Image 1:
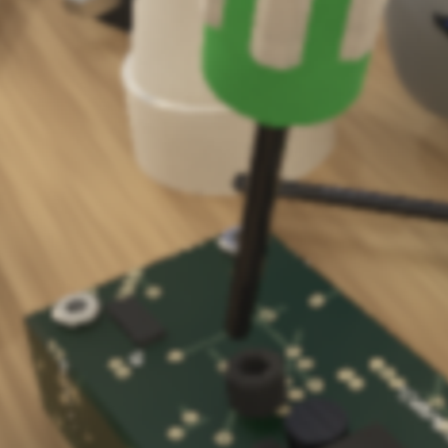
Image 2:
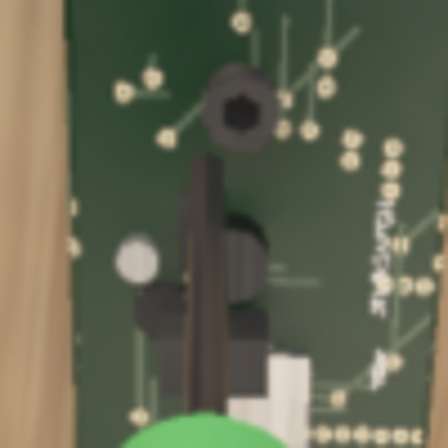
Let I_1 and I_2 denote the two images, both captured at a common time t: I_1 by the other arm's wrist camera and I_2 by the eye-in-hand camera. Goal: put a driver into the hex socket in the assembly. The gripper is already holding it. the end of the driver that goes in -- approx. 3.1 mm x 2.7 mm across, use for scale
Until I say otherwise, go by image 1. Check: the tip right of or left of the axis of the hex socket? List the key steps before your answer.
Tip at [237, 330], hex socket at [254, 365]
Gap along the axis ≈ 8.0 mm
Pushed straight in, it lands at [244, 388]
Its miss has a component of 12.1 px left
Scale that way ≈ 9.18 px/mm
Offset = 12.1 / 9.18 = 1.3 mm
Answer: Left

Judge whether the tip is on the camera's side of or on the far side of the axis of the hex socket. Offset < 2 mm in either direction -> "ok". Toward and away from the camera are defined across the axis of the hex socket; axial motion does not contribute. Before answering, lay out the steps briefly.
Image 1: tip at [237, 330], hex socket at [254, 365]
Image 2: tip at [207, 166], hex socket at [241, 114]
Let g be the gap along the axis, d the offset away from image 1's camera, and s the offset to the right in image 1
s ≈ -1.3 mm
In image 1 it looks 3.8 mm out along the axis: 0.77 g + 0.64 d = 3.8
In image 2 it looks 4.0 mm out along the axis: 0.21 g - 0.82 d + 0.53 s = 4.0
Solving: g = 8.0 mm, d = -3.7 mm
Answer: Camera's side

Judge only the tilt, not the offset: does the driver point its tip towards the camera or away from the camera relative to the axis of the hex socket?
Away

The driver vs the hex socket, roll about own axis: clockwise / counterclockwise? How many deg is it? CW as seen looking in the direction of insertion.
Can't tell exactly from this view: somewhere between 6° clockwise and 23° counterclockwise. A closer look or another angle would help.

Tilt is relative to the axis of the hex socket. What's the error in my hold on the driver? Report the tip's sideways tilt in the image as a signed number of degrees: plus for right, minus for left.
-9°

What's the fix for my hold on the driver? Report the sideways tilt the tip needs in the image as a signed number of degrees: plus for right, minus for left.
9°
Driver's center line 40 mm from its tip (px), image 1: [284, 54]
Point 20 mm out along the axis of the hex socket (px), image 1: [237, 214]
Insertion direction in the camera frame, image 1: [0.12, 0.83, 0.55]
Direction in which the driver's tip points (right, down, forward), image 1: [-0.06, 0.63, 0.77]
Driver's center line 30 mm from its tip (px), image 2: [207, 406]
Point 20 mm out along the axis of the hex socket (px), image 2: [245, 171]
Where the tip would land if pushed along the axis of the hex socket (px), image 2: [208, 144]
